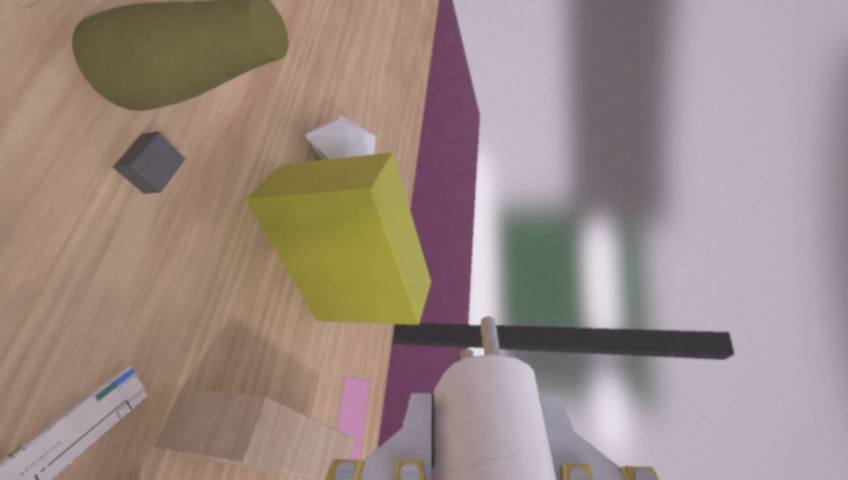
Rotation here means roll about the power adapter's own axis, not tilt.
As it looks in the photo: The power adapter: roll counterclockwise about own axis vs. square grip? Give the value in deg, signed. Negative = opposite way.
-14
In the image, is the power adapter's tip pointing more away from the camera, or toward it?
Away
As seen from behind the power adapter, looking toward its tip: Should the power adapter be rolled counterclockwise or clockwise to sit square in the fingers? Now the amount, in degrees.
Counterclockwise, 14 degrees
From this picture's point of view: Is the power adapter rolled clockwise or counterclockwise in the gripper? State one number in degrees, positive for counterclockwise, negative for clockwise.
-14
